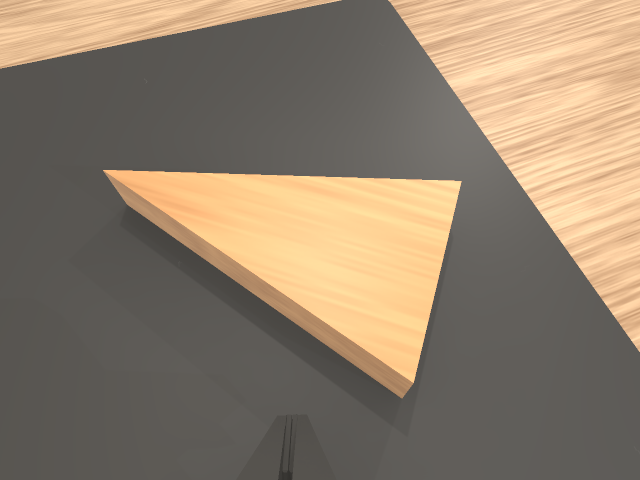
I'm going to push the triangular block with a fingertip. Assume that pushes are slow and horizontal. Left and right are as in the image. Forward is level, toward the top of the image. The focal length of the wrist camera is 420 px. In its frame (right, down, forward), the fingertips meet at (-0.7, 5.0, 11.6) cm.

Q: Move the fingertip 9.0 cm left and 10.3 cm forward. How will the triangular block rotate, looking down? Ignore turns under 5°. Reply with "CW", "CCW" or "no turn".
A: no turn

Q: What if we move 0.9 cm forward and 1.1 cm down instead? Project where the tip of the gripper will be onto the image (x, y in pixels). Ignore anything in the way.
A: (296, 397)

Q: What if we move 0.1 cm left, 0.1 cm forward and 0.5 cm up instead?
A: (289, 416)
